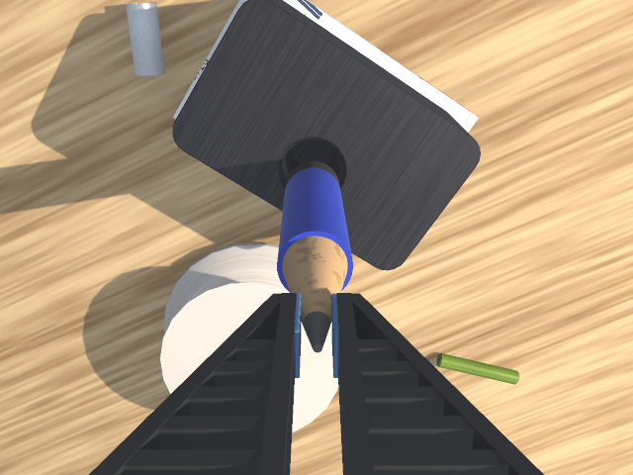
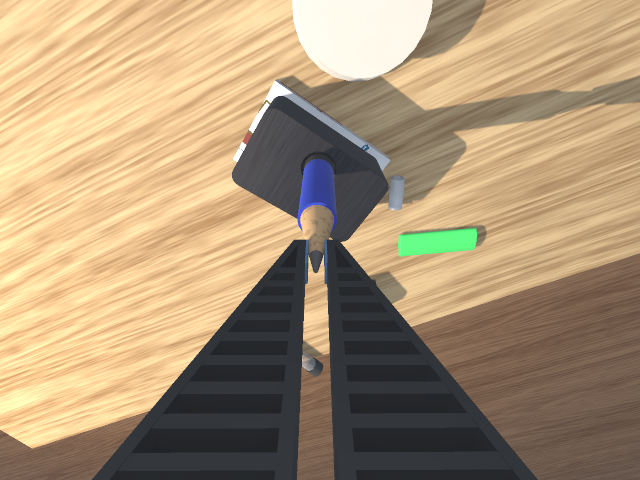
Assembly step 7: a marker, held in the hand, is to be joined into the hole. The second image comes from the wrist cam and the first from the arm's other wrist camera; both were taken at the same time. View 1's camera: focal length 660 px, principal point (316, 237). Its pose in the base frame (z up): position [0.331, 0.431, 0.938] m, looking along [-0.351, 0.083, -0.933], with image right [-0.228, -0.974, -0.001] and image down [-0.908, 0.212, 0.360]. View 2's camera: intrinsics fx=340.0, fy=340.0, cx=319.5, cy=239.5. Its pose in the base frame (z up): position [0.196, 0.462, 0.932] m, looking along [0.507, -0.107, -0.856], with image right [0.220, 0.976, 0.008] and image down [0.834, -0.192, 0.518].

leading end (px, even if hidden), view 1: (312, 186)
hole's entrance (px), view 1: (312, 170)
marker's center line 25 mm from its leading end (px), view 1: (313, 208)
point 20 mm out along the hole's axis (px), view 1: (312, 187)
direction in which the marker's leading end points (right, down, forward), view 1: [-0.01, -0.35, 0.94]
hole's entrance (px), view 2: (318, 169)
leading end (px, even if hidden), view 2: (318, 167)
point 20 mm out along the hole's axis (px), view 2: (318, 180)
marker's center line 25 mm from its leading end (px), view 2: (318, 182)
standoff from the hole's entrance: 7.2 mm
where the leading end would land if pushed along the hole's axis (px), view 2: (318, 163)
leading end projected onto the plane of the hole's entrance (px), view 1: (312, 180)

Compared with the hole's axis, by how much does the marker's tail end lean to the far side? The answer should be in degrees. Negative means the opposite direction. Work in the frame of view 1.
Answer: -1

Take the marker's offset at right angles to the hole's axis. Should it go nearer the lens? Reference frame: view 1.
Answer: Yes

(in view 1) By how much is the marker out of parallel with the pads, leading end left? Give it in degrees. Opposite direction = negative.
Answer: 1

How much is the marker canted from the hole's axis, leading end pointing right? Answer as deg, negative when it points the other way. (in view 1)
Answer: -1
